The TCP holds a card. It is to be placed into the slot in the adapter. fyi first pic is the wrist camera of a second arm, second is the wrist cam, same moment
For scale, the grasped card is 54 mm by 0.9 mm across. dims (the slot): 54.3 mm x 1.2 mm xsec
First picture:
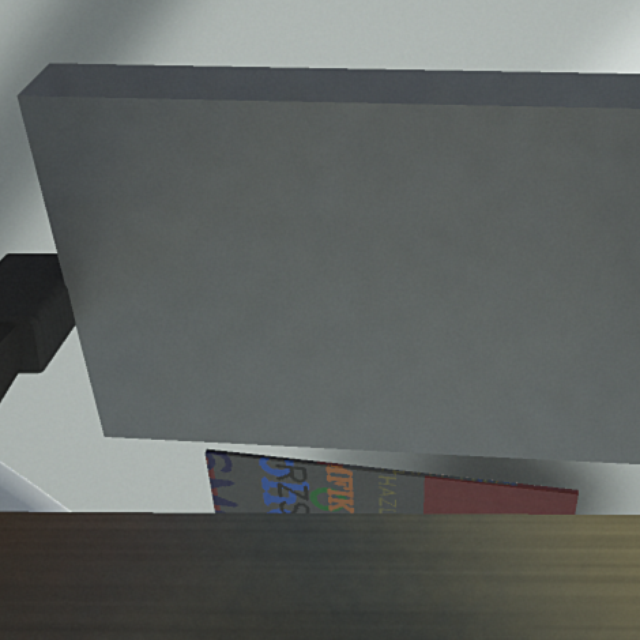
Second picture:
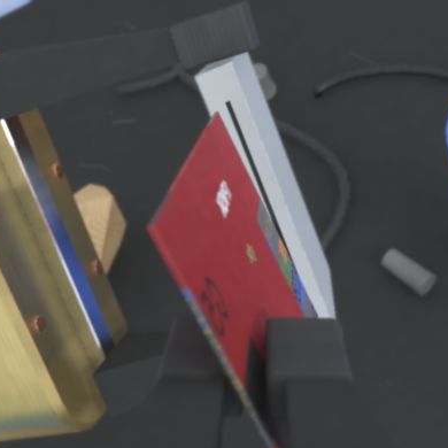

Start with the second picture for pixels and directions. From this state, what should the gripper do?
Twist the card 4° clockwise, as seen from its rear end. Then guide it straight in.
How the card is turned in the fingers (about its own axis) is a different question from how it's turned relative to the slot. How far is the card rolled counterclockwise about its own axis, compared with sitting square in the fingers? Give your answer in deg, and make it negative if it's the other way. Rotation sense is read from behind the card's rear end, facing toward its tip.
+27
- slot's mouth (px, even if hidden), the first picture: (386, 426)
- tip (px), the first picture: (386, 470)
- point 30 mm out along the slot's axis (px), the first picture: (387, 564)
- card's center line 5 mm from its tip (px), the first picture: (386, 493)
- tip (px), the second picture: (268, 218)
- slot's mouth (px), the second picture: (269, 208)
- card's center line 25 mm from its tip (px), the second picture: (265, 254)
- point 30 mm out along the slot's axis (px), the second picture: (265, 248)
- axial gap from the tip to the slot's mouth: 9 mm
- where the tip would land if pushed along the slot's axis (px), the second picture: (269, 208)
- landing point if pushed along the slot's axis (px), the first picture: (386, 426)
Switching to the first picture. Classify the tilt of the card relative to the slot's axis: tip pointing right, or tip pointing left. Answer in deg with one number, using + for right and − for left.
0
